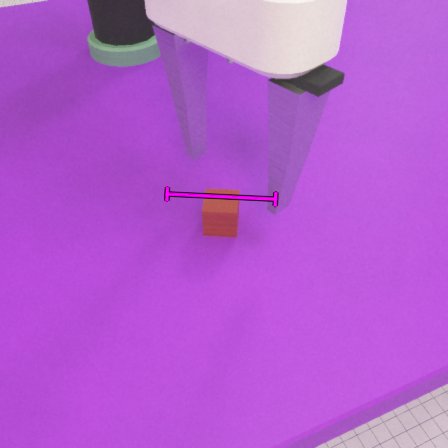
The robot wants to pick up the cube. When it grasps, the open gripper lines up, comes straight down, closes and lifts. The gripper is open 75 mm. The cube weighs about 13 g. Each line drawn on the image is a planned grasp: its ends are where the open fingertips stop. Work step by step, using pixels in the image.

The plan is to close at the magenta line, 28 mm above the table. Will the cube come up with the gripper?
Open fingertips: (167, 194) and (275, 199)
Way in: clear.
Between the pads: nothing. They close 4 mm short of it.
Answer: No.
